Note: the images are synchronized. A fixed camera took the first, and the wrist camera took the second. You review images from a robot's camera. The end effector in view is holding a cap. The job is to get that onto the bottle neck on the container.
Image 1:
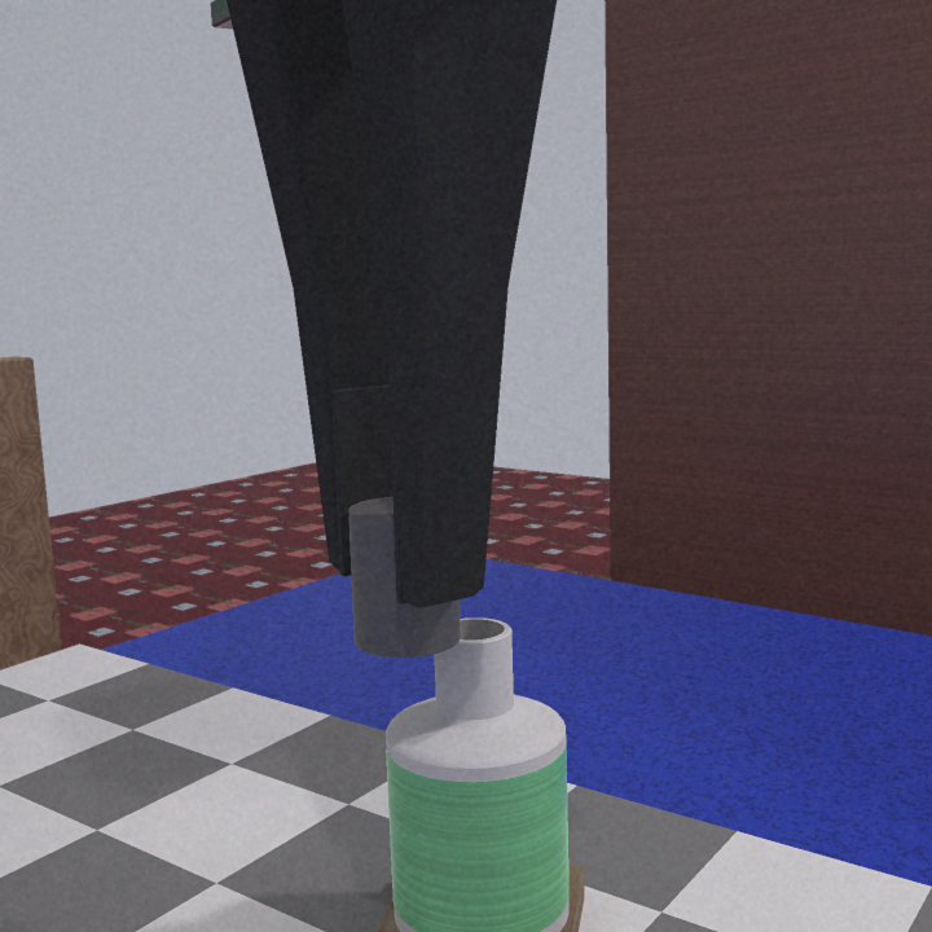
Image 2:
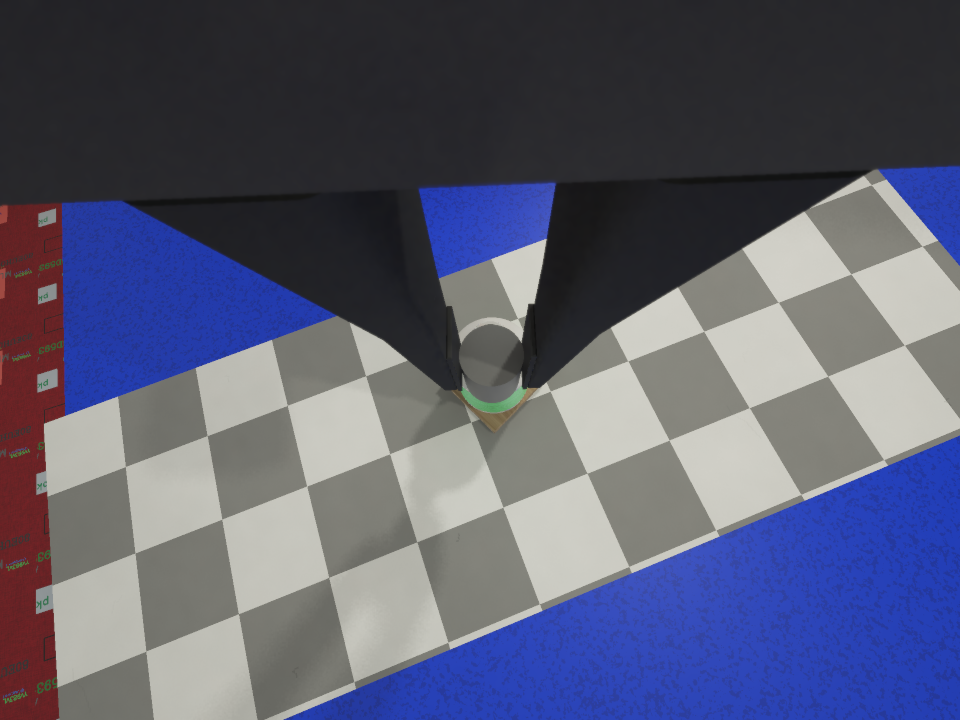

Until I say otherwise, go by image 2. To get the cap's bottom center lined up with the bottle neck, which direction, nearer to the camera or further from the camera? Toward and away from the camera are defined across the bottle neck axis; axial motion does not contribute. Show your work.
Image 2: bottom at [492, 376], bottle neck at [490, 339]
Image 1: bottom at [407, 639], bottle neck at [472, 629]
Let g be the gap along the axis, d the offset away from image 2's camera, and s the offset to the right in image 2
s ≈ -0.6 mm
In image 2 it looks -15.6 mm out along the axis: 0.35 g + 0.94 d = -15.6
In image 1 it looks -1.7 mm out along the axis: 0.95 g + 0.19 d - 0.25 s = -1.7
Solving: g = 1.5 mm, d = -17.1 mm
Answer: Further
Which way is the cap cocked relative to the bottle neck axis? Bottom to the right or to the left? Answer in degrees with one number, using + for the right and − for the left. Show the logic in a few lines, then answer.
Bottom at [492, 376]
20 mm back along its center line: [491, 362]
If it were straight, that would be at [490, 362]
The difference has a component of 0.9 px to the right
At about 2.67 px/mm, that's 0.9 / 2.67 = 0.3 mm
Its upper end leans asin(0.3 / 20) = 1° that way, so its bottom points to the left
Answer: -1
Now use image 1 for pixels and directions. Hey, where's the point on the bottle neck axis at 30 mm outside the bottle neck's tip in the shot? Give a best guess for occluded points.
[468, 499]
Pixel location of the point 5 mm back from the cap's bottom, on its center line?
[406, 617]
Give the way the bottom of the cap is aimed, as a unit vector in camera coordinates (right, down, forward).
[0.02, 0.98, 0.19]
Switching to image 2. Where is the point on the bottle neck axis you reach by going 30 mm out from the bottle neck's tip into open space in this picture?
[487, 310]
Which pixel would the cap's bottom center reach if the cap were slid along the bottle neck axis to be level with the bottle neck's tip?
[492, 377]
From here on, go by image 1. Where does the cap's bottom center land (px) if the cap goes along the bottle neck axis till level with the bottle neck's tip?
[407, 646]
